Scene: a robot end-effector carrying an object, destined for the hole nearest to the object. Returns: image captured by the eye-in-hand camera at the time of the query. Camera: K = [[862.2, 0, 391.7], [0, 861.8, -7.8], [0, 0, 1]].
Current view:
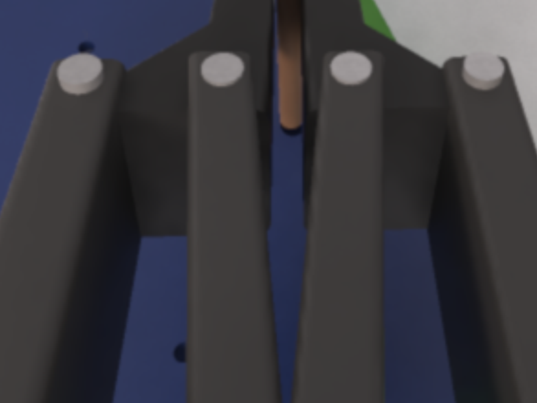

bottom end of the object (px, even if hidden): [291, 120]
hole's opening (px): [293, 124]
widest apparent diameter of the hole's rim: 24 px
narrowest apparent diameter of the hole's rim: 21 px
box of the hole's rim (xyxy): [281, 114, 305, 135]
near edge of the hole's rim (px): [293, 135]
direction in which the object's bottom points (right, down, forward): [-0.07, 0.69, 0.72]
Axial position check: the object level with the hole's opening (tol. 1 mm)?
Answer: yes
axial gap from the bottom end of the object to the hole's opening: 0.4 mm
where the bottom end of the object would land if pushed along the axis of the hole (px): [291, 121]
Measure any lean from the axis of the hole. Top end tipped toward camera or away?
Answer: away
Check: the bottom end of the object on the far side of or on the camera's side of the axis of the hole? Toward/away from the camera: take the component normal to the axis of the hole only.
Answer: far side
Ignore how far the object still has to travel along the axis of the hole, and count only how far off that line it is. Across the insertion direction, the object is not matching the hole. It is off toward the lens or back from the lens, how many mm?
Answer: Back from the lens, 0.6 mm.
